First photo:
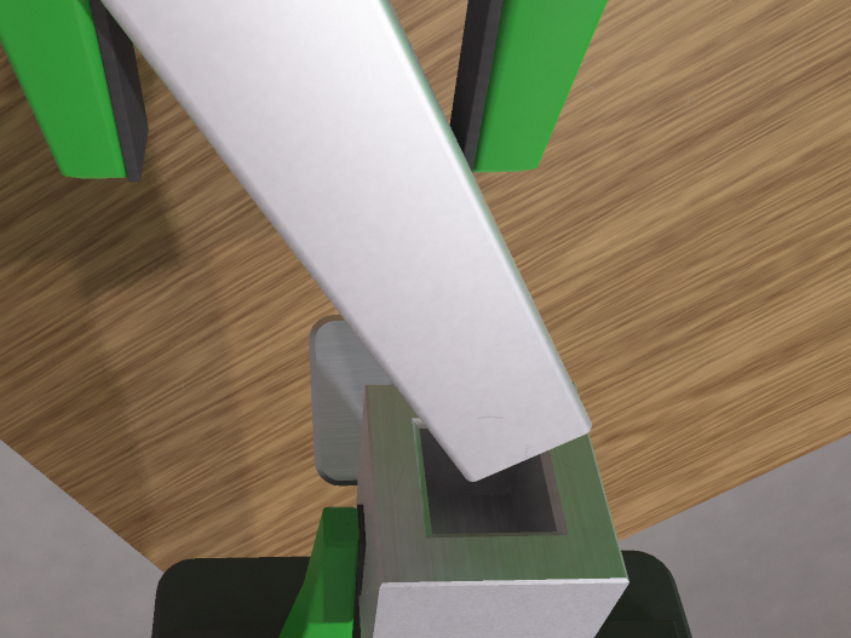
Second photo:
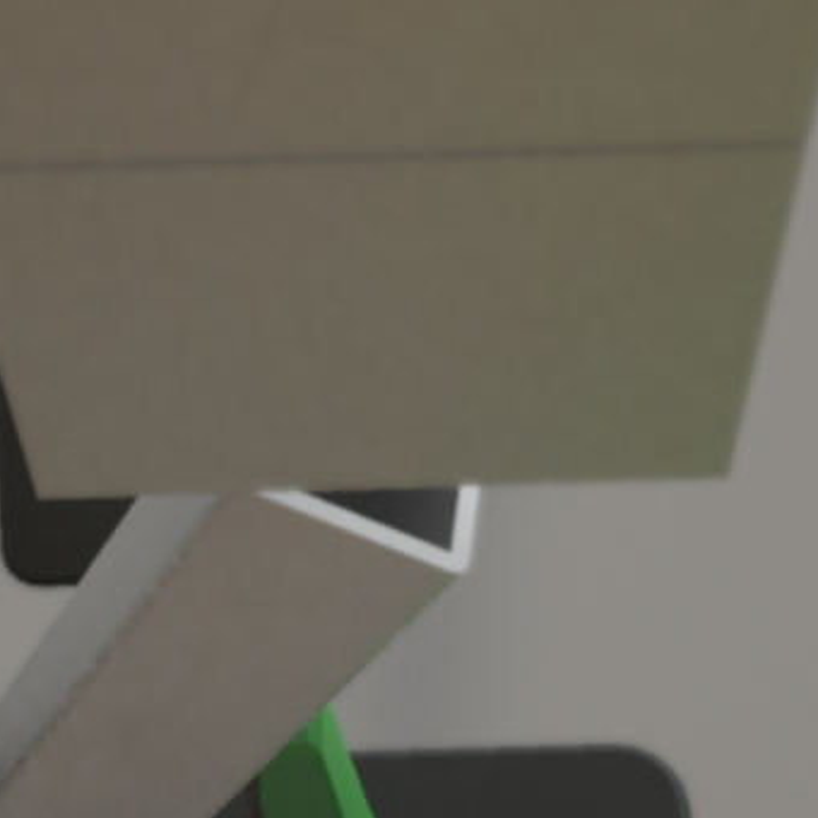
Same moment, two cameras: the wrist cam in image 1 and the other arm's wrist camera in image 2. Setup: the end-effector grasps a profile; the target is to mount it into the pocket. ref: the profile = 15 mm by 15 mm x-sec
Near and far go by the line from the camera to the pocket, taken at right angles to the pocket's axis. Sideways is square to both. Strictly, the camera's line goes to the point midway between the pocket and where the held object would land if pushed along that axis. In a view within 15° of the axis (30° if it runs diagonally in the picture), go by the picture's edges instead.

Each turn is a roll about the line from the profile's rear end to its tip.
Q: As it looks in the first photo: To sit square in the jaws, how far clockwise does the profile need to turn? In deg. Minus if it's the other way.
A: +11
